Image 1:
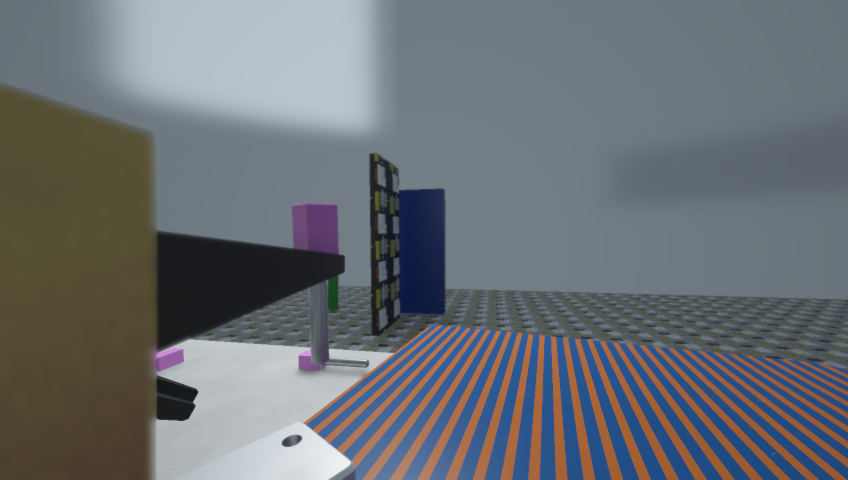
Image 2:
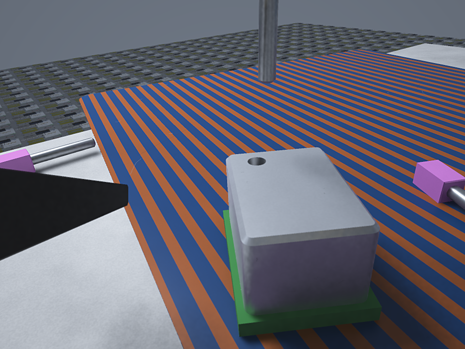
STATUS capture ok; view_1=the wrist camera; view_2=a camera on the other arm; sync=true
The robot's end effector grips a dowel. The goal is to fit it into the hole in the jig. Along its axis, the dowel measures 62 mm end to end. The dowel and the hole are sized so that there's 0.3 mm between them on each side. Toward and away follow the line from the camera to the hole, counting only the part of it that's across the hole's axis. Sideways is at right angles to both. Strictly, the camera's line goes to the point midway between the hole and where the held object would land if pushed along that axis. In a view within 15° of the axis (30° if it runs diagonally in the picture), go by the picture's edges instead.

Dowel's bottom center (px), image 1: (320, 362)
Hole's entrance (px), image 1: (291, 440)
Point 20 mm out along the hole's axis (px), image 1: (290, 389)
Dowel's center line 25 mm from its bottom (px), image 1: (318, 299)
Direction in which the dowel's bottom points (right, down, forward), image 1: [0.01, 1.00, 0.07]
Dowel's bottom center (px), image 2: (266, 81)
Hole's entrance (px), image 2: (256, 161)
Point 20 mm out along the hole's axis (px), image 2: (255, 113)
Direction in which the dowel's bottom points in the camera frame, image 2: [0.03, 0.86, 0.51]
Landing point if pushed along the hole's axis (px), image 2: (267, 150)
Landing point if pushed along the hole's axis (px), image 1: (321, 435)
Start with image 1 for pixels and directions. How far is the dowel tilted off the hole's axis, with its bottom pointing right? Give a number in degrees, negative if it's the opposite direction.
1
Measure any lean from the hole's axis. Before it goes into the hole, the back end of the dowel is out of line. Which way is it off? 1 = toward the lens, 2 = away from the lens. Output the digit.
1
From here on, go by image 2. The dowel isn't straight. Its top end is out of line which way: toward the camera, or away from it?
toward
